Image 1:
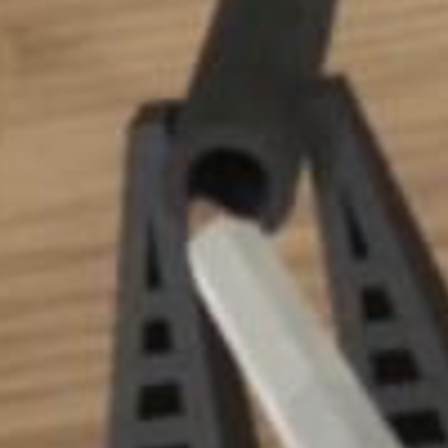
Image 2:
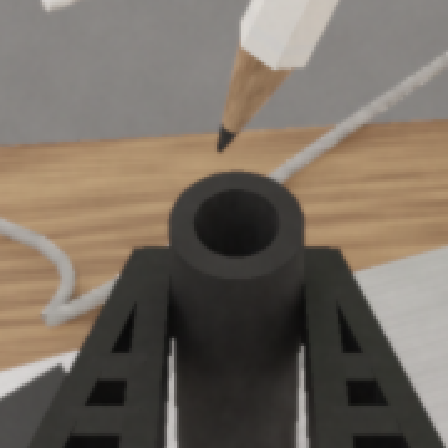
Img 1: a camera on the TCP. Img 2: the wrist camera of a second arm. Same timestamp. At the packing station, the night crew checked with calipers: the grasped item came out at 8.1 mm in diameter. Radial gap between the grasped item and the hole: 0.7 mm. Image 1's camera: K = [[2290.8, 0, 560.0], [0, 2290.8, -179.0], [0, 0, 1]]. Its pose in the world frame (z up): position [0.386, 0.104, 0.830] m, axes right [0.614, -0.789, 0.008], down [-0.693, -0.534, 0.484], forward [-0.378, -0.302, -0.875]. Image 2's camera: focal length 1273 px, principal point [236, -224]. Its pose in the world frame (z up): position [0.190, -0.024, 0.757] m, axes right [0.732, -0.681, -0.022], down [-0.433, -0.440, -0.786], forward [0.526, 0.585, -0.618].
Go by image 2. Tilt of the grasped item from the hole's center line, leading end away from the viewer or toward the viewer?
toward

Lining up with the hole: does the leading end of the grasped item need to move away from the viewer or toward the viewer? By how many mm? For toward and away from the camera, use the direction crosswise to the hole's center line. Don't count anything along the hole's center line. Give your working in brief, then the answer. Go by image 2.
Image 2: leading end at [219, 150], hole at [236, 222]
Image 1: leading end at [193, 197], hole at [227, 186]
Let g be the gap along the axis, d the offset away from image 2's camera, and s the offset to the right in image 2
s ≈ -1.9 mm
In image 2 it looks 7.5 mm out along the axis: 0.67 g + 0.75 d + 0.01 s = 7.5
In image 1 it looks 2.0 mm out along the axis: 0.49 g - 0.78 d - 0.38 s = 2.0
Solving: g = 7.7 mm, d = 3.2 mm
Final answer: toward, 3.2 mm

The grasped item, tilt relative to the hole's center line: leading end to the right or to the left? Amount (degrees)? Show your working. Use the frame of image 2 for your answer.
Leading end at [219, 150]
20 mm back along its center line: [289, 10]
If it were straight, that would be at [218, 6]
The difference has a component of 71.7 px to the right
At about 9.74 px/mm, that's 71.7 / 9.74 = 7.4 mm
Its tail end leans asin(7.4 / 20) = 22° that way, so its leading end points to the left
Final answer: left, 22 degrees

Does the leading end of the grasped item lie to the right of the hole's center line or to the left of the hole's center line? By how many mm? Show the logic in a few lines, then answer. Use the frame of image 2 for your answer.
Leading end at [219, 150], hole at [236, 222]
Gap along the axis ≈ 7.6 mm
Pushed straight in, it lands at [219, 200]
Its miss has a component of 16.9 px to the left
Scale that way ≈ 8.98 px/mm
Offset = 16.9 / 8.98 = 1.9 mm
Final answer: left, 1.9 mm
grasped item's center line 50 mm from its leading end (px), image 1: [317, 406]
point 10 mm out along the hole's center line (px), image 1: [215, 232]
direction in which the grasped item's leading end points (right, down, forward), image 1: [-0.36, -0.21, 0.91]
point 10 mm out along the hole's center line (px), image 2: [236, 156]
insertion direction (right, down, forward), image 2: [0.00, 0.88, 0.48]
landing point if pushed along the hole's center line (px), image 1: [204, 163]

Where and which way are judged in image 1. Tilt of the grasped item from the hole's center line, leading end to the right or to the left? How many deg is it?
left, 18 degrees

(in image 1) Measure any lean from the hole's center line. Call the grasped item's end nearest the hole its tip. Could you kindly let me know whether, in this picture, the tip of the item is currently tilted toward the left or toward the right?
The tip is tilted toward the left.

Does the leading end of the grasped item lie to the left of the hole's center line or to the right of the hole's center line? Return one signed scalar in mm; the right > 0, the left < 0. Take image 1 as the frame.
-3.1

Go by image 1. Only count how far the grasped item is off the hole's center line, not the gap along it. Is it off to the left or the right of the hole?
left
